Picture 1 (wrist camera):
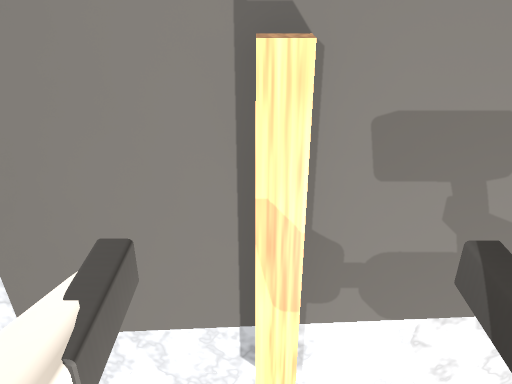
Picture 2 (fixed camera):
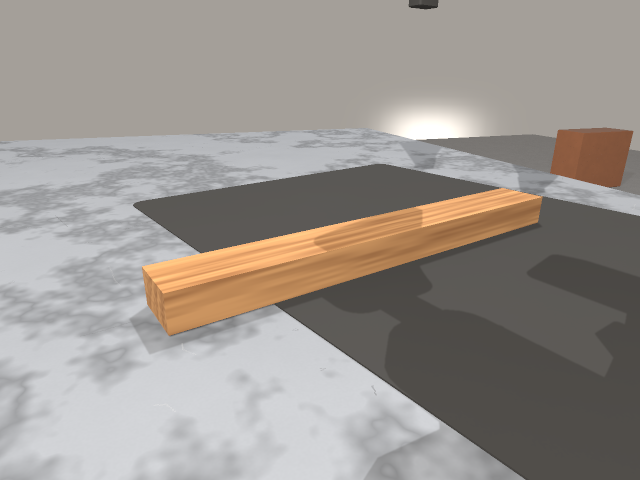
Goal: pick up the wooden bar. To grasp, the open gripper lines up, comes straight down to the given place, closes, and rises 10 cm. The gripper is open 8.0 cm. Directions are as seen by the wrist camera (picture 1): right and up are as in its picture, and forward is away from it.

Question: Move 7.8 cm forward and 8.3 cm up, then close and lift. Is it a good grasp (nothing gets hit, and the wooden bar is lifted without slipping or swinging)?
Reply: Yes

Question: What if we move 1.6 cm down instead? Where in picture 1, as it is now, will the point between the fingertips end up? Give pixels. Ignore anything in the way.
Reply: [297, 326]

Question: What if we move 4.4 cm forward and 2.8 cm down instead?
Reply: [285, 320]

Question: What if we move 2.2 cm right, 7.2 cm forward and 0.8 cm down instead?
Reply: [334, 254]

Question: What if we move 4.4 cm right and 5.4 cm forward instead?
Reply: [401, 238]

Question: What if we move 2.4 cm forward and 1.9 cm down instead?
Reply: [289, 310]

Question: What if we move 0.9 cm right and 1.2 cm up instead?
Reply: [335, 212]

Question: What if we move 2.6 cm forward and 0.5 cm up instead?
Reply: [289, 230]
